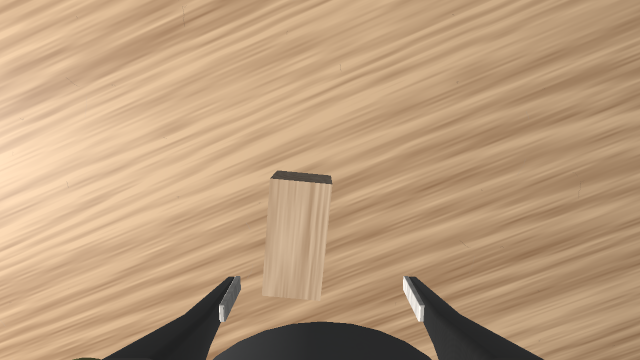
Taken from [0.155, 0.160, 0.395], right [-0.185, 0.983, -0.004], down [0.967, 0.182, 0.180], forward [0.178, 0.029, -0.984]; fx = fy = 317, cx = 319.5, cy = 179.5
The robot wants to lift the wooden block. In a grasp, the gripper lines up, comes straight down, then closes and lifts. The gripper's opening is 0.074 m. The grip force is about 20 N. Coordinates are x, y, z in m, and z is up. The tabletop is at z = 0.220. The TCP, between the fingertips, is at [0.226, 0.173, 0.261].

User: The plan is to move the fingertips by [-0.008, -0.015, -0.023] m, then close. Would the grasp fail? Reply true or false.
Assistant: false

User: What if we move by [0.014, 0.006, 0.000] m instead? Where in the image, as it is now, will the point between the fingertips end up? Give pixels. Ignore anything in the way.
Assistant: [328, 311]

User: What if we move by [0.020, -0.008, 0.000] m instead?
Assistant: [296, 318]

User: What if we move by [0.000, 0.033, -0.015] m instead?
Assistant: [386, 279]
